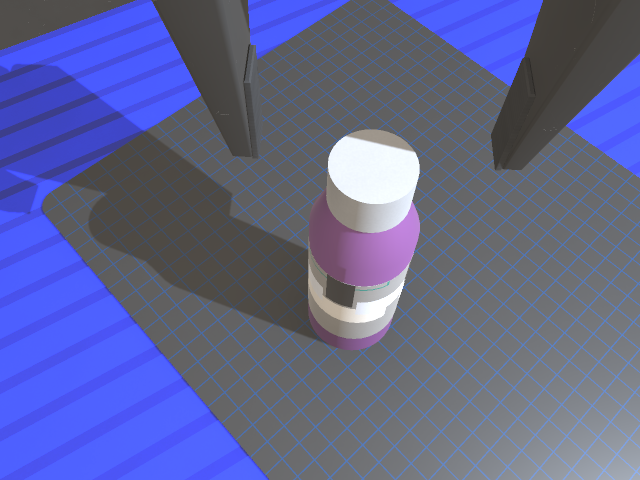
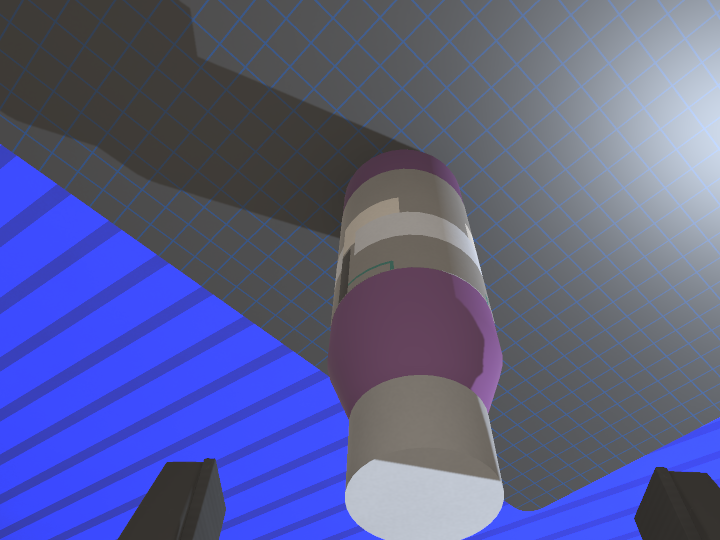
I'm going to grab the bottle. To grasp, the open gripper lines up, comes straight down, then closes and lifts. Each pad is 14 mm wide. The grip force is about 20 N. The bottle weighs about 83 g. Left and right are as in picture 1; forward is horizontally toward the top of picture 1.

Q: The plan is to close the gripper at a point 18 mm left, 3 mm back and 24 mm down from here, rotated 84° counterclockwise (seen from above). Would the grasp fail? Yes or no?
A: Yes
